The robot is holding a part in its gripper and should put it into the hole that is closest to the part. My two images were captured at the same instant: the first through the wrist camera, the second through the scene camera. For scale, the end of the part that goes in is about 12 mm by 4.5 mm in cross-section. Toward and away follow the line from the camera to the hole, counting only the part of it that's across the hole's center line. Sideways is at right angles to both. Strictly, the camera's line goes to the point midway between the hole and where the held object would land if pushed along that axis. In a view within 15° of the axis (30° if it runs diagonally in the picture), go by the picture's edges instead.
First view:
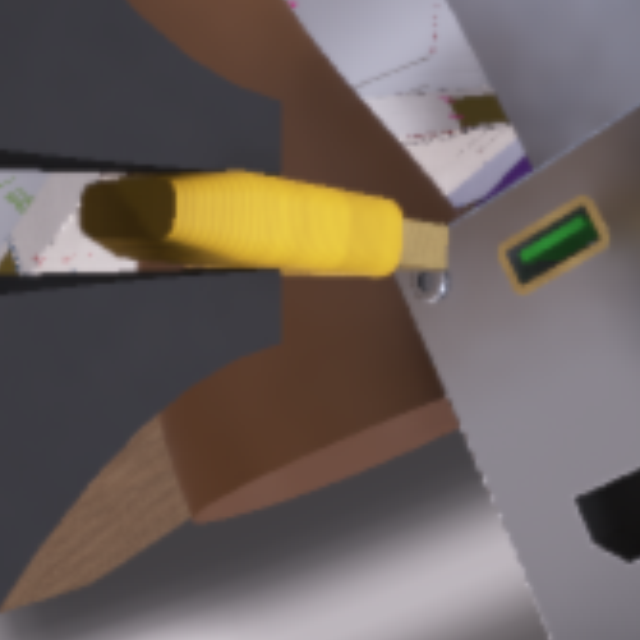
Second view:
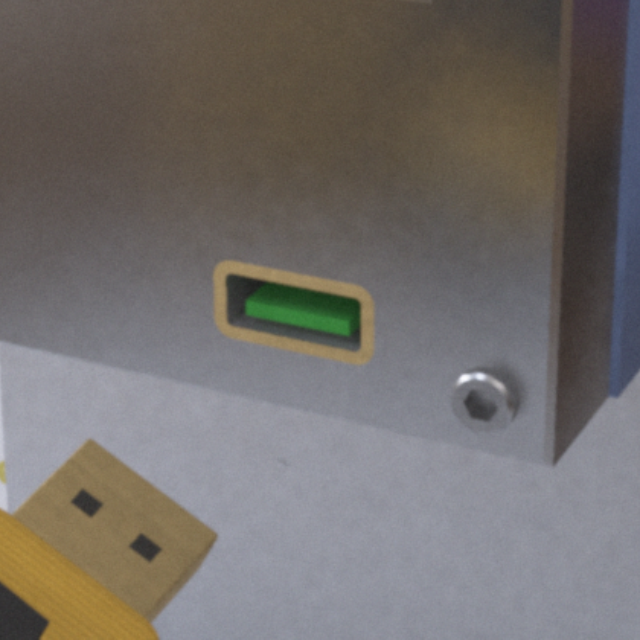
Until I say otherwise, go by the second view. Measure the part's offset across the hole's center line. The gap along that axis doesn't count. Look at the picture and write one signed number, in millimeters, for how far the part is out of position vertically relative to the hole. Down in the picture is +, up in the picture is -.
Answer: +3.1 mm

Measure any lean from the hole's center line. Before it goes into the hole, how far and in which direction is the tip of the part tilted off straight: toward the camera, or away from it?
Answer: 5° toward the camera

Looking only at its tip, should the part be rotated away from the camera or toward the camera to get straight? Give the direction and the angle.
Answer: Away from the camera, 5°

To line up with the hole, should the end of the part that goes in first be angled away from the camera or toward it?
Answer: away

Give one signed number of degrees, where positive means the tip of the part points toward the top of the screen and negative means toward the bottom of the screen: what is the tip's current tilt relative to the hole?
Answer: 2

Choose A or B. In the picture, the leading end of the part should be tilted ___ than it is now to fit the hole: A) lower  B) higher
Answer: A

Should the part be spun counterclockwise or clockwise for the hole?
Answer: Counterclockwise
